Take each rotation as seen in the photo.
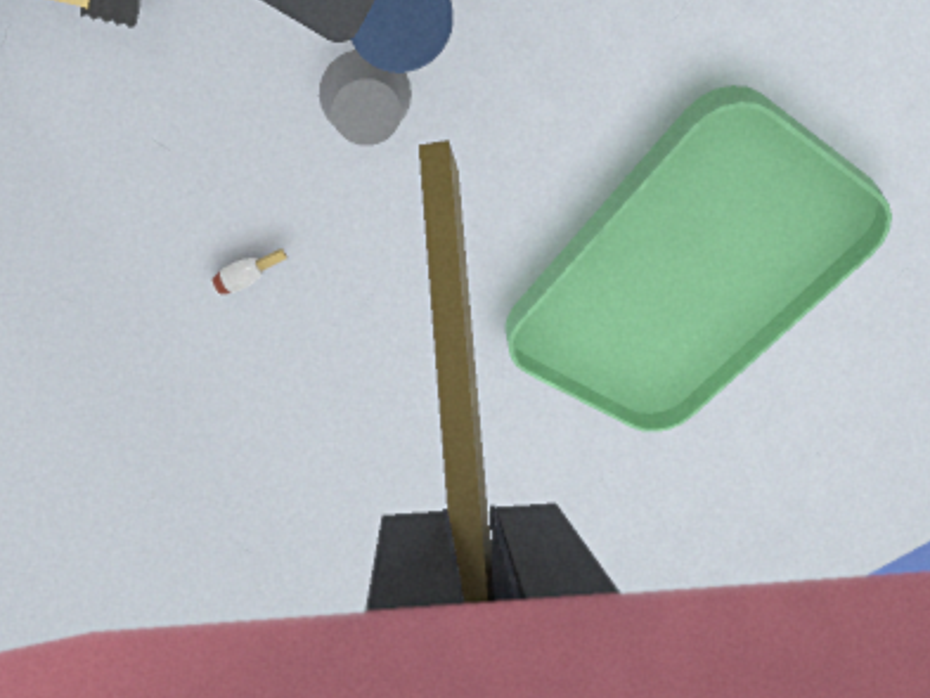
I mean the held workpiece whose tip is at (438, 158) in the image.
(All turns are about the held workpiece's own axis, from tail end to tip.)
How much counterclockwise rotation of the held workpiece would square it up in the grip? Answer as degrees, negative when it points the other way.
-11.5
